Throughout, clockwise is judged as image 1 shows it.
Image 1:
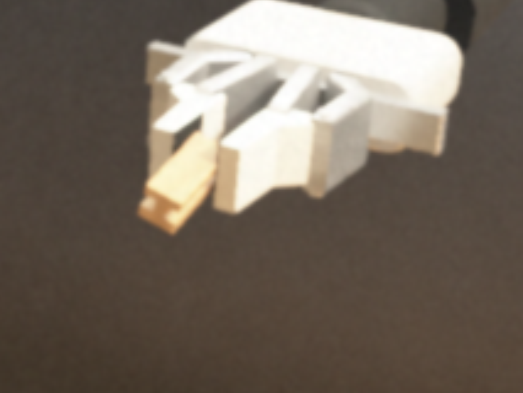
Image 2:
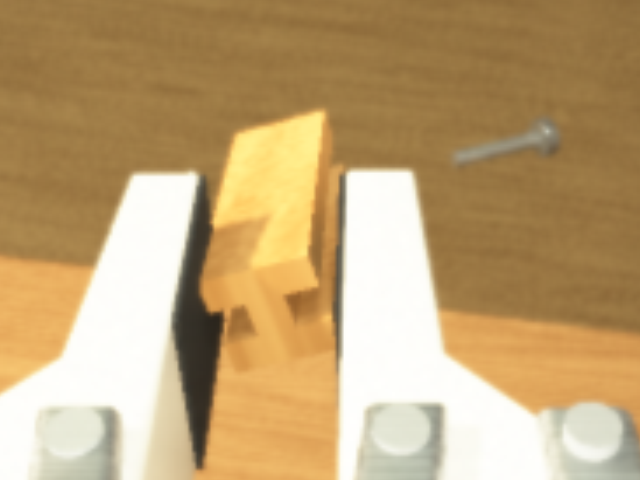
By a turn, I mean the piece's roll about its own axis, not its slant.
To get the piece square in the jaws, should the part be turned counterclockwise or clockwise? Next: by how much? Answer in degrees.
15.9° counterclockwise

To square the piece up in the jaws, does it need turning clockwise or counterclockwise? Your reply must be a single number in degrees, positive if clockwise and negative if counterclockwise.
-15.9

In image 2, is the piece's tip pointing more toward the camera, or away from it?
away
